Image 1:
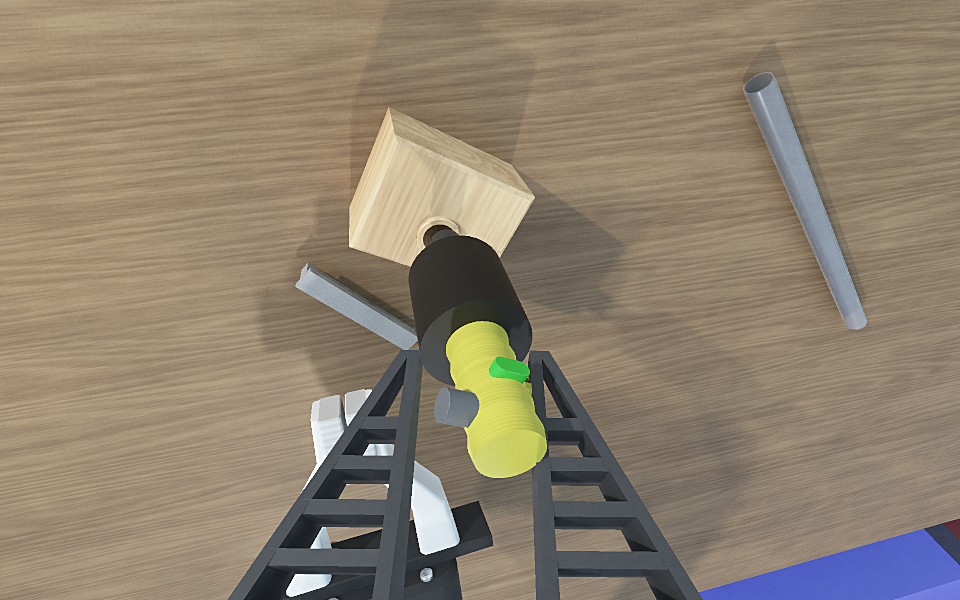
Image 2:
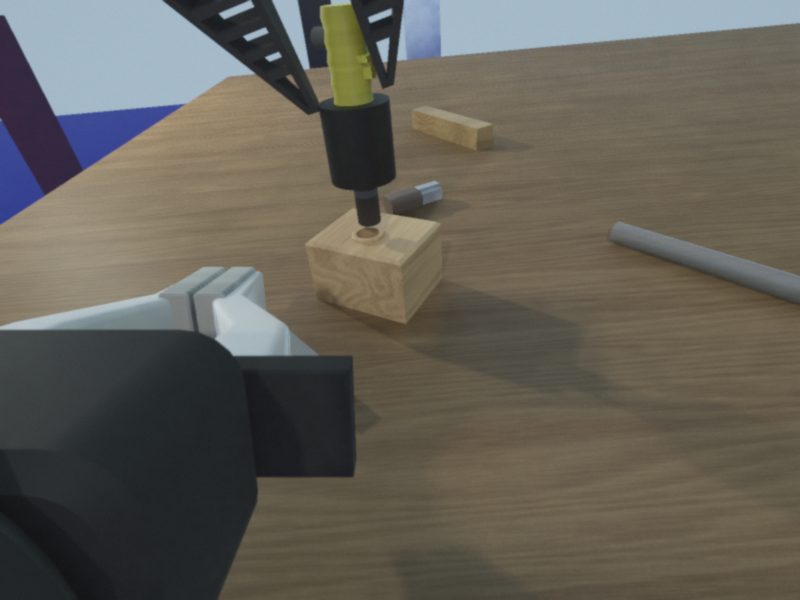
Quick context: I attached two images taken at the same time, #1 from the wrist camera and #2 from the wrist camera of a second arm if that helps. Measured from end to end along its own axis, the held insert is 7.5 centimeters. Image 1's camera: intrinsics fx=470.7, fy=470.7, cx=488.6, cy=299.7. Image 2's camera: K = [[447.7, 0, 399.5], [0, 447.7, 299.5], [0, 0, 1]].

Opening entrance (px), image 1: x=439, y=239
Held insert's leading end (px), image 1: x=445, y=243
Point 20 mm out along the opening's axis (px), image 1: x=449, y=274
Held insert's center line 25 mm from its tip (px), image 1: x=460, y=291
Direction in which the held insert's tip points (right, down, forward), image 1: [-0.22, -0.58, 0.78]
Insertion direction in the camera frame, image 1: [-0.22, -0.58, 0.78]
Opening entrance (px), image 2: x=367, y=232
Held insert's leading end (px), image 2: x=369, y=221
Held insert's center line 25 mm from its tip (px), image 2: x=361, y=161
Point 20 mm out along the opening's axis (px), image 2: x=361, y=186
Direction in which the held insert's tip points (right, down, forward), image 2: [0.08, 0.80, 0.59]
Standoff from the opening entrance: 4 mm
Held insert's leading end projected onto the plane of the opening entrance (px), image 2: x=371, y=231
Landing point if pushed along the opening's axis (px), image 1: x=443, y=235
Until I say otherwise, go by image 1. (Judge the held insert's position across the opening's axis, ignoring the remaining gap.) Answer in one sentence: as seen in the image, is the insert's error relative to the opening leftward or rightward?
Its error is rightward.
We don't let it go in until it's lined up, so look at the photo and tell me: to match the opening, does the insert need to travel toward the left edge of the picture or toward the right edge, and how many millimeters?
Toward the left edge, 1 mm
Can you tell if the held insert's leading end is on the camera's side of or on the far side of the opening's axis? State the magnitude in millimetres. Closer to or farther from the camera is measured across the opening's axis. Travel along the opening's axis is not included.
1 mm to the camera's side
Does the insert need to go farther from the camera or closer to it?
Farther from the camera, by 1 mm.
